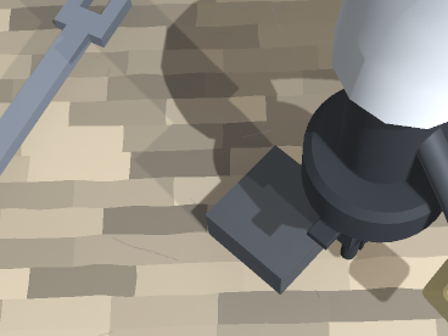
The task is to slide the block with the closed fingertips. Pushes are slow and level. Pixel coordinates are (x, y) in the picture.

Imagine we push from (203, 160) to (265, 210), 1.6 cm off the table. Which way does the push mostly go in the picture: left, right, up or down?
right

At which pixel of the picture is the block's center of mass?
(277, 219)

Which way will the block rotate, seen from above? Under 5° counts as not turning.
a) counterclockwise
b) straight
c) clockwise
b
